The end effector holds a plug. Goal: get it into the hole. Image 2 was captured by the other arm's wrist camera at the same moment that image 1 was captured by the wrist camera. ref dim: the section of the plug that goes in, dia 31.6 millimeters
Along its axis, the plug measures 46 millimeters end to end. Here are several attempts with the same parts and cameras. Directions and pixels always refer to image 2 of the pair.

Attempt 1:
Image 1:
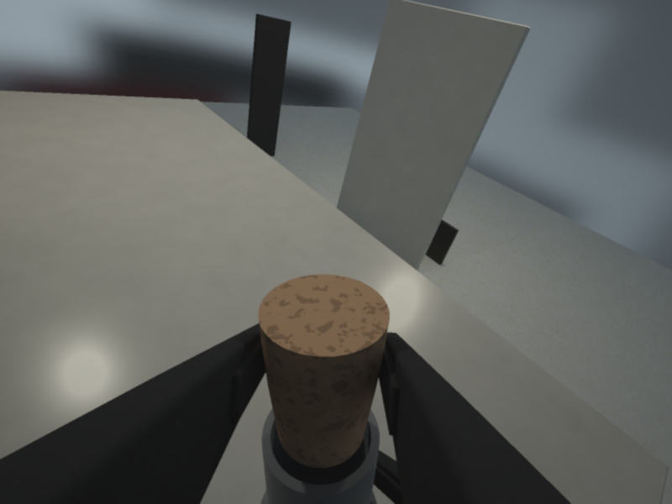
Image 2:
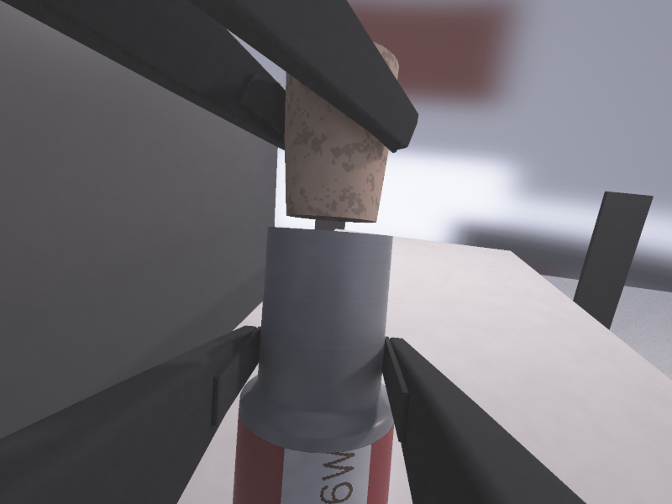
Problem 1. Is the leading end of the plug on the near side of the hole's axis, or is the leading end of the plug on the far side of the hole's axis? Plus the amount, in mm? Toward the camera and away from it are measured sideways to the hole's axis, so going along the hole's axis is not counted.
0 mm
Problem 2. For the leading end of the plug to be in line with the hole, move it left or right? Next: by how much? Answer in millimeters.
0 mm
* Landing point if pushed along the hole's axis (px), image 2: x=330, y=231

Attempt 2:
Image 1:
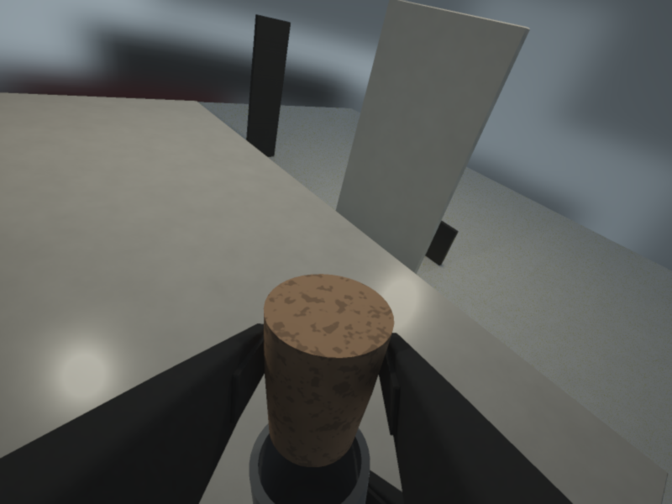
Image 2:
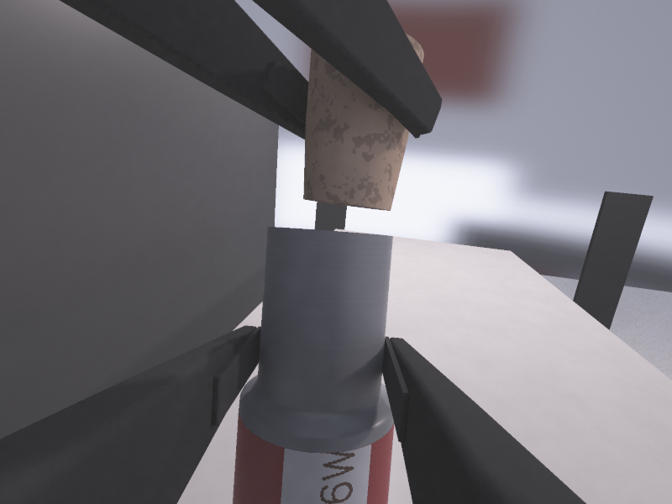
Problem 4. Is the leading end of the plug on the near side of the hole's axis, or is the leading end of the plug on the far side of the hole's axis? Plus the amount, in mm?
Far side, 3 mm
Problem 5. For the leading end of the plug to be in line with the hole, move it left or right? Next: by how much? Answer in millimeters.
Left, 4 mm
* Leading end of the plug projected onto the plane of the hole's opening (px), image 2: x=344, y=232
